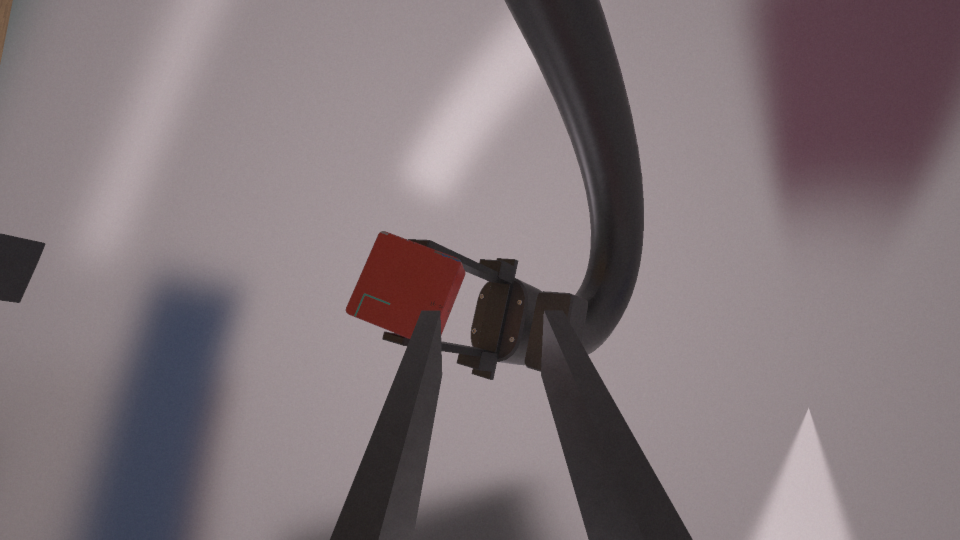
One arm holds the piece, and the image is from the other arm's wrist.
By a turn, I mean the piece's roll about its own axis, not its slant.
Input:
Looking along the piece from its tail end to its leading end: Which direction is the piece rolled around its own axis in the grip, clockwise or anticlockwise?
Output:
Anticlockwise
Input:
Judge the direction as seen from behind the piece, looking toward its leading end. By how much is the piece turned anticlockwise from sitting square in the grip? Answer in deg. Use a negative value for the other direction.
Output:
8
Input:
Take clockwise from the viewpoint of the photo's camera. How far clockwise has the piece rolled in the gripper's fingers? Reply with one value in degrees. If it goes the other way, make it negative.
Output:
8
